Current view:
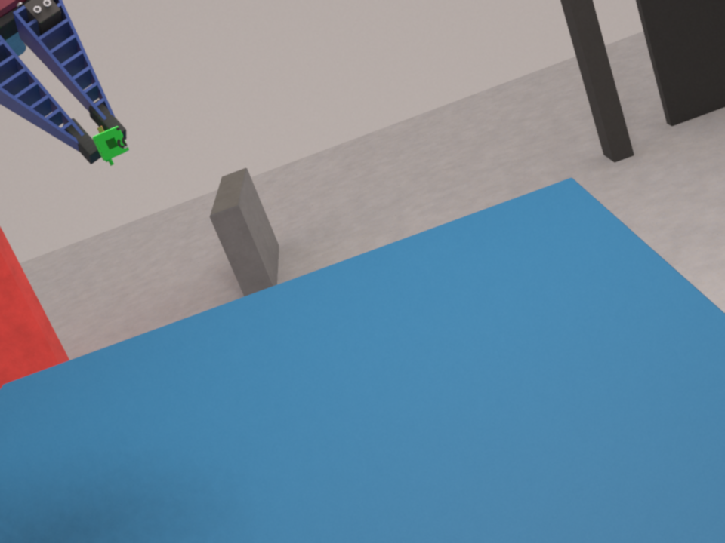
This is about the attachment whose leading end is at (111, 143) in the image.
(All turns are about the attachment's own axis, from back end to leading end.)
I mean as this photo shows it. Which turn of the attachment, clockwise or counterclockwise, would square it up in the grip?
counterclockwise
